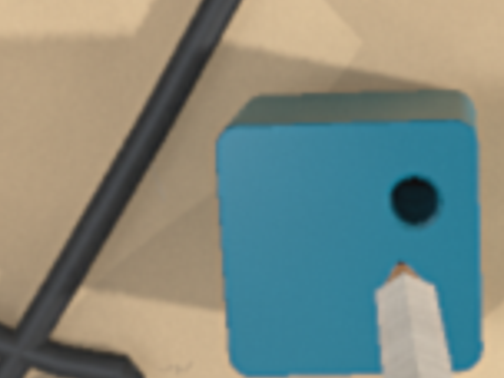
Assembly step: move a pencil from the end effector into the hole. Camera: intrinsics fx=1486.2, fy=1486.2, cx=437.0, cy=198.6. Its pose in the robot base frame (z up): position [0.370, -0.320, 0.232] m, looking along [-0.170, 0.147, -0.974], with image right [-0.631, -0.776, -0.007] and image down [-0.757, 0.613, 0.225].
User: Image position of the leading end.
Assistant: [400, 263]
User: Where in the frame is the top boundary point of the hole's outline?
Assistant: [413, 177]
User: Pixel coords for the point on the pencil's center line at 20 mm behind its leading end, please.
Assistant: [408, 319]
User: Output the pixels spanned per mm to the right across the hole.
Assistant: 6.1
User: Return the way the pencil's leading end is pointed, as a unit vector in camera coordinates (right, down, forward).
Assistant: [-0.06, -0.24, 0.97]
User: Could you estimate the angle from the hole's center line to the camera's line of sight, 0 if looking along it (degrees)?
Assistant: 13
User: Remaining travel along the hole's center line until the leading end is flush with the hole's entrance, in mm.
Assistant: Unclear when looking along the axis: about 57 to 82 mm. A side view would help.
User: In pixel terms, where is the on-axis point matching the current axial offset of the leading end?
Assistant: [399, 340]
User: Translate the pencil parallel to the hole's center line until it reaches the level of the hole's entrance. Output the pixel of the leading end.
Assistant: [414, 145]
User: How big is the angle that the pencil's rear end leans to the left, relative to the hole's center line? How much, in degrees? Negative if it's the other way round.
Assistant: -4
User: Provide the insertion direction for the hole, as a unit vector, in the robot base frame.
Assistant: [0.00, 0.00, -1.00]
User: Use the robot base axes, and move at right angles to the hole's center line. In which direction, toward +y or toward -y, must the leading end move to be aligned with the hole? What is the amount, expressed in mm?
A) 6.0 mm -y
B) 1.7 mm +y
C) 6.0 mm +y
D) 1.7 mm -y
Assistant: C
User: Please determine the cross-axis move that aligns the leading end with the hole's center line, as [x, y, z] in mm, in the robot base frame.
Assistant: [-7.2, 6.0, 0.0]
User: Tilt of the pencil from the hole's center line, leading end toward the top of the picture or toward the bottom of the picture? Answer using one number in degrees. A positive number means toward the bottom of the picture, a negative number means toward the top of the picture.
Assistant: -1
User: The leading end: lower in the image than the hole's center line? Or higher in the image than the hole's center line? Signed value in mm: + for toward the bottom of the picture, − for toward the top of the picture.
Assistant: -9.3
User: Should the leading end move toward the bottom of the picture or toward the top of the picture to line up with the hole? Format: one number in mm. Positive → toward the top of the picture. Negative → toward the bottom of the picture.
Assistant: -9.3
